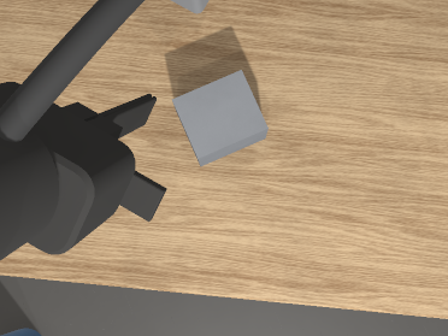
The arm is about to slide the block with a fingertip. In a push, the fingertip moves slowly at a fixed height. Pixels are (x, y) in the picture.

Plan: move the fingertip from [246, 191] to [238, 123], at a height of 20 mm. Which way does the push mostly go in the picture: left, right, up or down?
up

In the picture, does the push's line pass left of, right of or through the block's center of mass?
Right of it

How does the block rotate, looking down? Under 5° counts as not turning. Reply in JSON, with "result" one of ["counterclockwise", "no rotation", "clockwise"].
{"result": "counterclockwise"}
